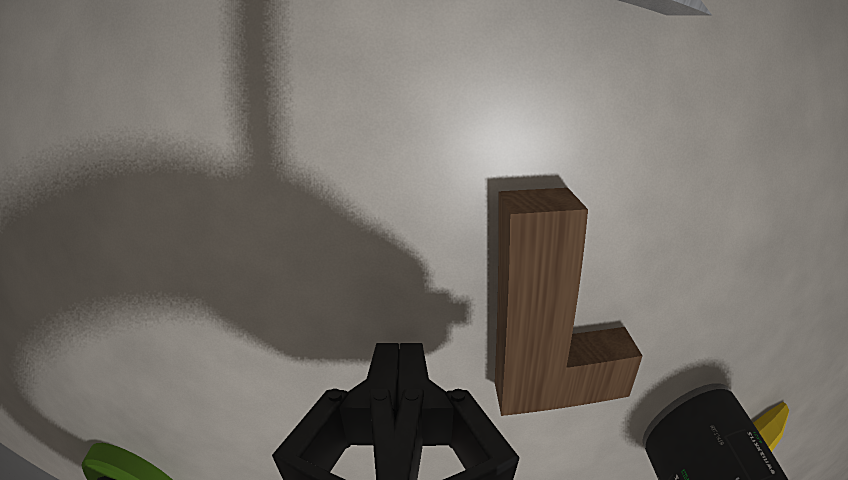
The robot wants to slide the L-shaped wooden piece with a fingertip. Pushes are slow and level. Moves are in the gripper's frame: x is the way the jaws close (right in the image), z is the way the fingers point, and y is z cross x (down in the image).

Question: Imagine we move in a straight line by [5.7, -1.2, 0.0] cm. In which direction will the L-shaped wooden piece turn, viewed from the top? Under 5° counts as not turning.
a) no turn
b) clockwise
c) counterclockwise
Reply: a

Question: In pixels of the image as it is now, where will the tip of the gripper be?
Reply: [545, 336]

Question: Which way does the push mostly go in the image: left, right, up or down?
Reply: right

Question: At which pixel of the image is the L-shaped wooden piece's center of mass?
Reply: [552, 330]

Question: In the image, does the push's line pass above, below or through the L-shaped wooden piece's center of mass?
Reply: Through it

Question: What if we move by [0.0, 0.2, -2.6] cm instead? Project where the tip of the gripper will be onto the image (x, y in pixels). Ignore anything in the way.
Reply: [398, 416]

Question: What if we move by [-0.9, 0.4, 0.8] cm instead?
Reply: [379, 357]
